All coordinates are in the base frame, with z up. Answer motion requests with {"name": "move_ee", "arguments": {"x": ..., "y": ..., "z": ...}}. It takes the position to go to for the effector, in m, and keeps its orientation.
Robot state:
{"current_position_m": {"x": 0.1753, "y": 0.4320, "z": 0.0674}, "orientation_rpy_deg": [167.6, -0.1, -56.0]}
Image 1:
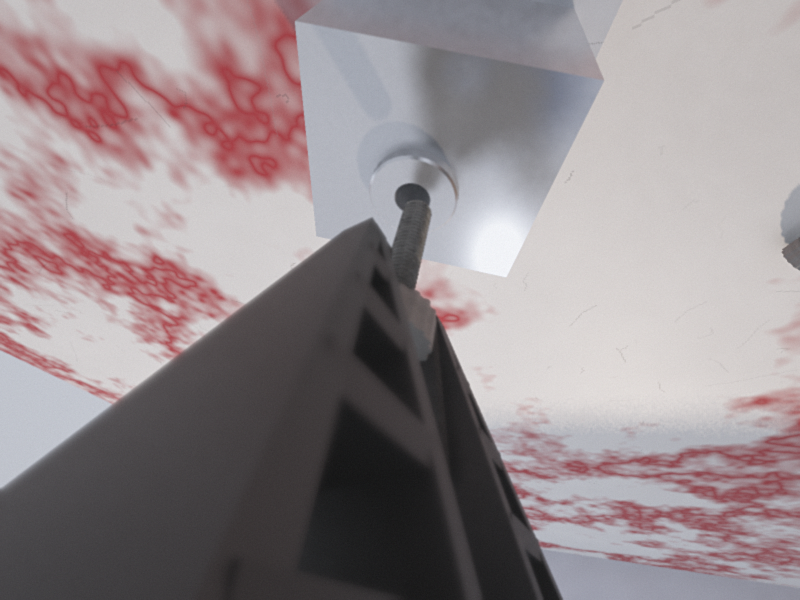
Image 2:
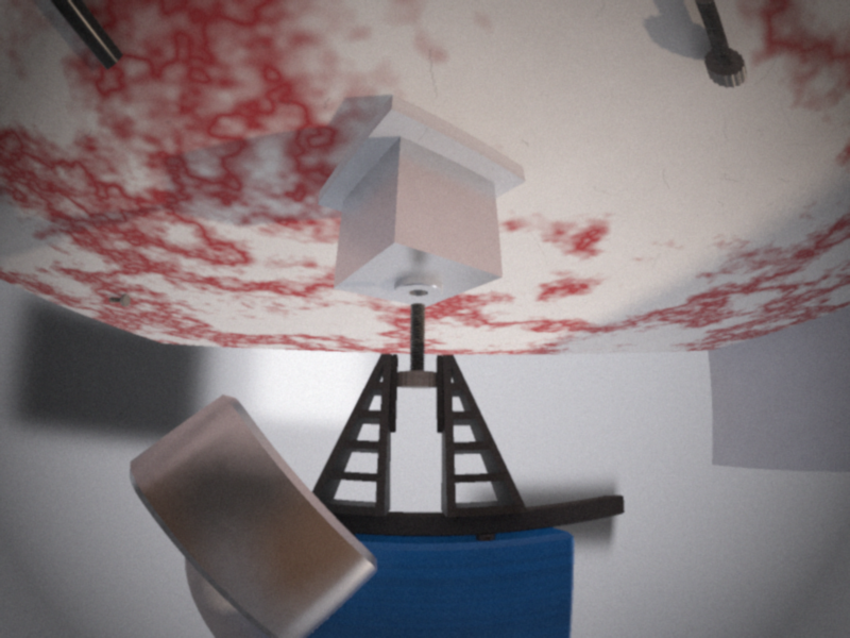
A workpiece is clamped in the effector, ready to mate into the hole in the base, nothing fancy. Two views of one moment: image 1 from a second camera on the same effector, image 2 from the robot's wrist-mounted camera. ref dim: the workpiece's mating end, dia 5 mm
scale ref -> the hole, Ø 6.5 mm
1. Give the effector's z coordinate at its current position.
0.0674
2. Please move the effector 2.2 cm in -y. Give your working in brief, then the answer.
Now at {"x": 0.1753, "y": 0.4320, "z": 0.0674}
Move by {"x": 0.0000, "y": -0.0220, "z": 0.0000}
x: 0.1753 + 0.0000 = 0.1753
y: 0.4320 - 0.0220 = 0.4100
z: 0.0674 + 0.0000 = 0.0674
So: {"name": "move_ee", "arguments": {"x": 0.1753, "y": 0.4100, "z": 0.0674}}
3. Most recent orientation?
[167.6, -0.1, -56.0]
